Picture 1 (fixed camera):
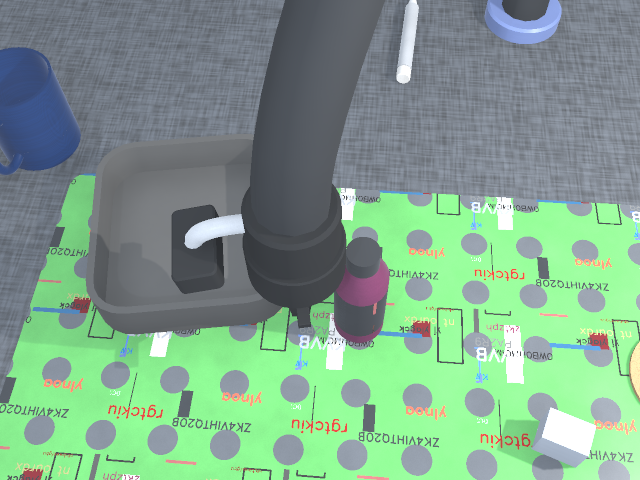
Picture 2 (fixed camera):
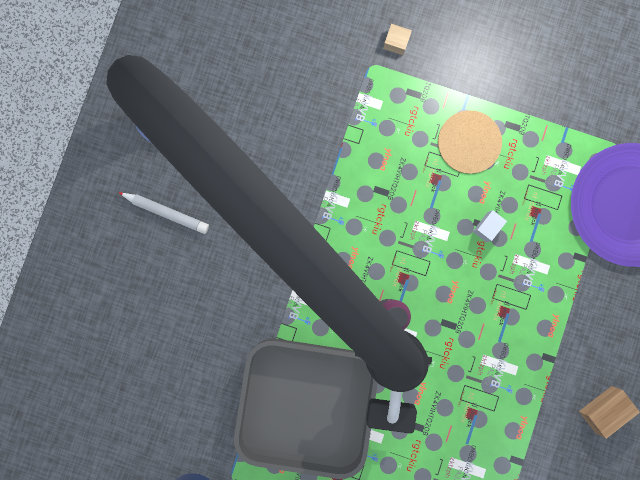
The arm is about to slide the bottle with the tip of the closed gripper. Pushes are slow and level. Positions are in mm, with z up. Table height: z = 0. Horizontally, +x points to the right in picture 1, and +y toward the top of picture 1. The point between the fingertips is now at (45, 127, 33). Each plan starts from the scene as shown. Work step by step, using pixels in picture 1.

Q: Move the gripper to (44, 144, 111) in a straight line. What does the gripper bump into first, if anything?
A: Path of the gripper's tip: (300, 312) to (295, 252)
Height above the table: 33 mm to 111 mm
Nothing is in the way.
Answer: Nothing

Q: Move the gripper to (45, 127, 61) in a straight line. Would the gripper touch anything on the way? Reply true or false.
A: Path of the gripper's tip: (300, 312) to (299, 298)
Height above the table: 33 mm to 61 mm
Nothing is in the way.
Answer: false

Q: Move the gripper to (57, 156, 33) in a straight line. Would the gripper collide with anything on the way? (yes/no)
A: Path of the gripper's tip: (300, 312) to (314, 284)
Height above the table: 33 mm to 33 mm
After 3 mm, the body of the gripper hits the bottle at (346, 255).
Answer: yes

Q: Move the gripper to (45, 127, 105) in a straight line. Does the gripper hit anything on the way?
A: Path of the gripper's tip: (300, 312) to (297, 274)
Height above the table: 33 mm to 105 mm
Nothing is in the way.
Answer: No
